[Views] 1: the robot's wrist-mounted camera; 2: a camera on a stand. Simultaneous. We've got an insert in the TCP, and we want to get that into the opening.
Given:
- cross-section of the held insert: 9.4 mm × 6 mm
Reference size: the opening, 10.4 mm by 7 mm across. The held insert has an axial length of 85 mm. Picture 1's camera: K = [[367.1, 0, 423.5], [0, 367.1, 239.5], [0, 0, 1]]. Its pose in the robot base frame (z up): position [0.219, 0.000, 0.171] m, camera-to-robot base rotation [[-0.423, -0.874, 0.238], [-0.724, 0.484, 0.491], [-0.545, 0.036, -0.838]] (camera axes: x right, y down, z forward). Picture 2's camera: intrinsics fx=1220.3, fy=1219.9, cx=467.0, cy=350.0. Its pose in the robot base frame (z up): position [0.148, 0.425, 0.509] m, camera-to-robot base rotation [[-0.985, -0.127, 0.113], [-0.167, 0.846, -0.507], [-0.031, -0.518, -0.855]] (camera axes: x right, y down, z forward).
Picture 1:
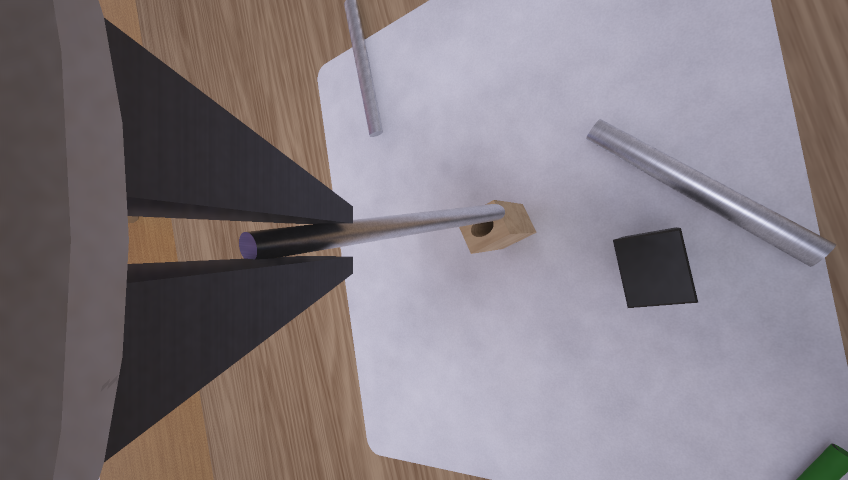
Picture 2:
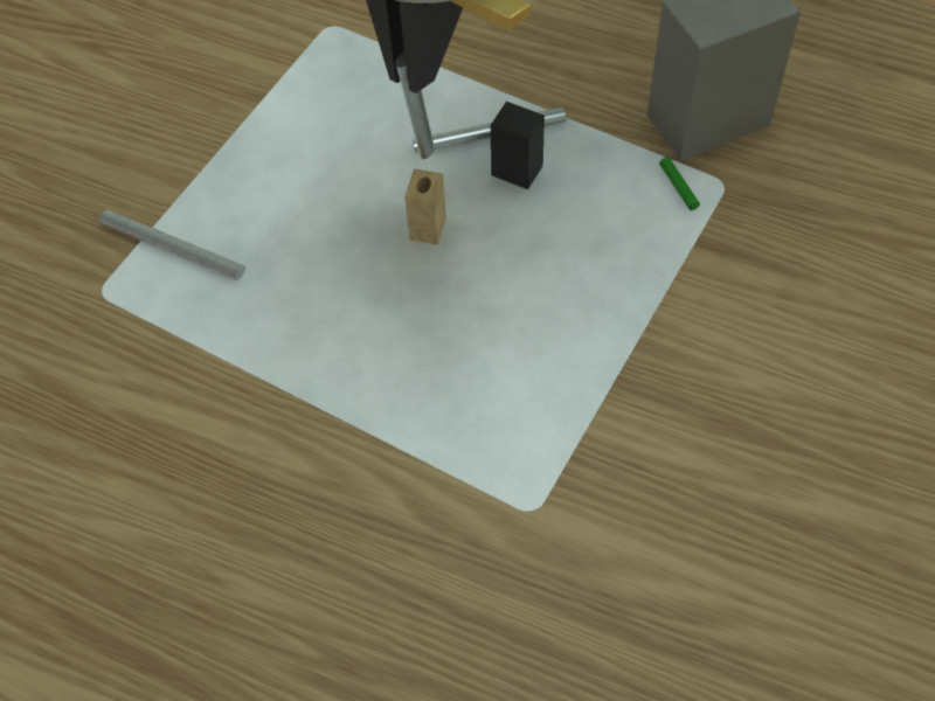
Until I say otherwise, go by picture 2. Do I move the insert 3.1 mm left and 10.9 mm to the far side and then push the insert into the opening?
No. That move goes the wrong way. Swing the insert's tail end 4° right and 13° to the far side, pivoting on its tip. Roll it 25° counterclockwise, as seen from its tail end. Shift the insert 3.1 mm left and 10.9 mm to the near side. Then slide it straight in.
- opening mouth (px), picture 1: (482, 227)
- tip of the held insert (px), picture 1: (493, 212)
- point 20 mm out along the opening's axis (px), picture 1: (458, 227)
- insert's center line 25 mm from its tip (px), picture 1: (447, 218)
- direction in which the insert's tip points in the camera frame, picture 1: [0.70, -0.13, 0.70]
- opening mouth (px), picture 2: (423, 185)
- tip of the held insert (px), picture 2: (427, 151)
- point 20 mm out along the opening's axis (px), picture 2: (421, 158)
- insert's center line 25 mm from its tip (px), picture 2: (421, 126)
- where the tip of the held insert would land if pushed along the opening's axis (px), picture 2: (428, 167)
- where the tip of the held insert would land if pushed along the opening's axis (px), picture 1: (505, 213)
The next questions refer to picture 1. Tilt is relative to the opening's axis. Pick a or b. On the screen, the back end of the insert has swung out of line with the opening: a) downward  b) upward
a
